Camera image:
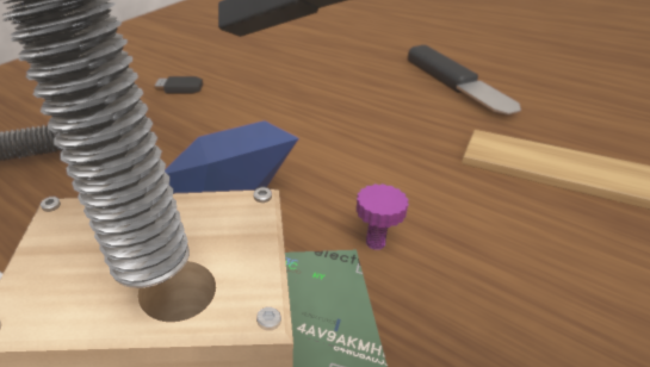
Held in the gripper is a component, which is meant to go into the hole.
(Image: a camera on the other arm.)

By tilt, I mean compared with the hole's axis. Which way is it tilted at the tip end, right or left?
right
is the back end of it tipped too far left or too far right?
left
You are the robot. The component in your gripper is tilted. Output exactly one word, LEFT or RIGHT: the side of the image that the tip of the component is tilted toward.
RIGHT
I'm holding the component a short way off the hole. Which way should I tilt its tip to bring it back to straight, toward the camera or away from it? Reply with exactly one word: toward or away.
away
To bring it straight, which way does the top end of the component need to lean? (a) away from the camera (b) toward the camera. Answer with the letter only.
b
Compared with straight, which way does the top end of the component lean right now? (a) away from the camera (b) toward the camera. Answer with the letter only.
a
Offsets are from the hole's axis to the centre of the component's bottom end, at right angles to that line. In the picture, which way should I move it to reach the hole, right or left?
right
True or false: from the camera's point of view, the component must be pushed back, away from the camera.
True
